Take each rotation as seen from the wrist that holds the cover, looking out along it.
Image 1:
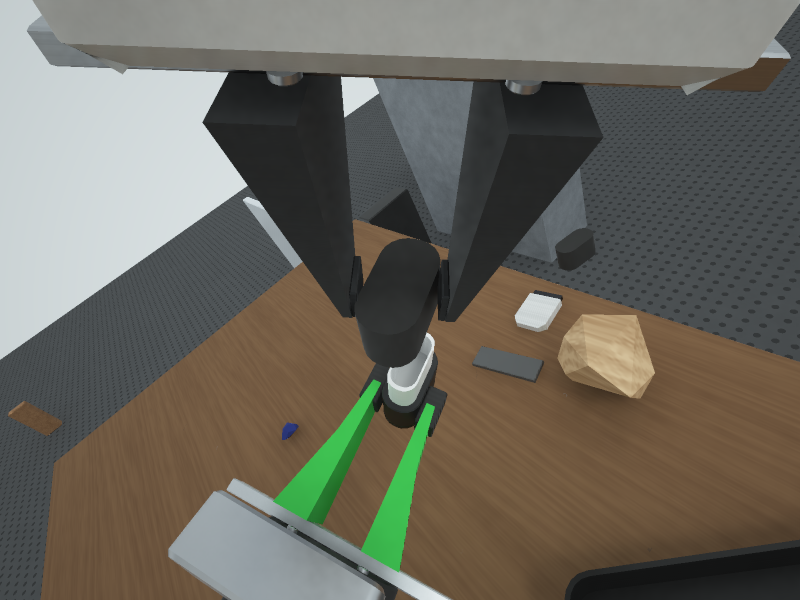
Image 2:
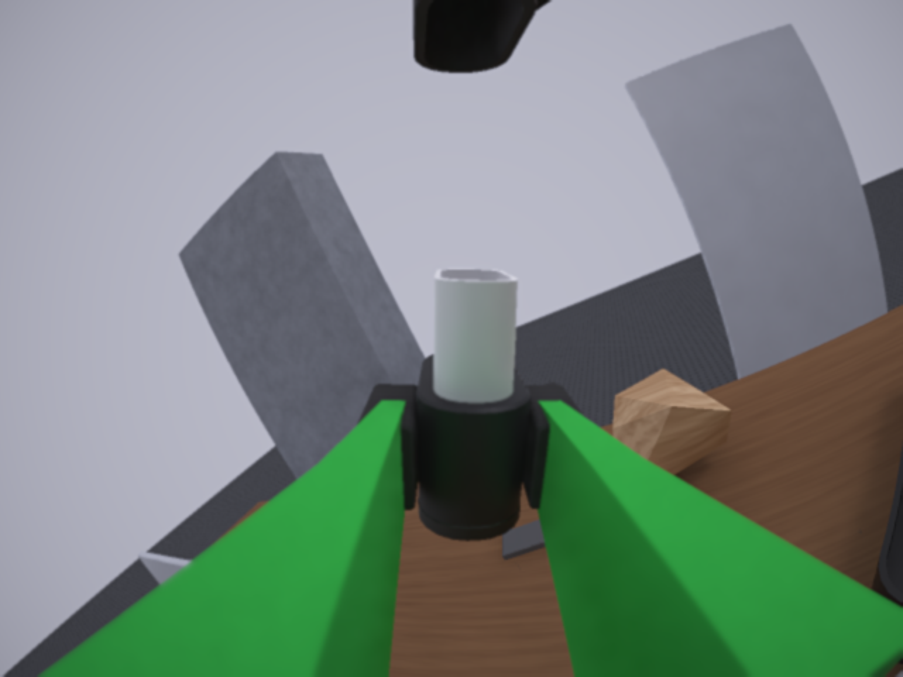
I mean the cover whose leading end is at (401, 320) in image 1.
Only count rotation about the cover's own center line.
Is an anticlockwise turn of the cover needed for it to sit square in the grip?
Yes
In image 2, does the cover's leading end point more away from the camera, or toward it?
Toward
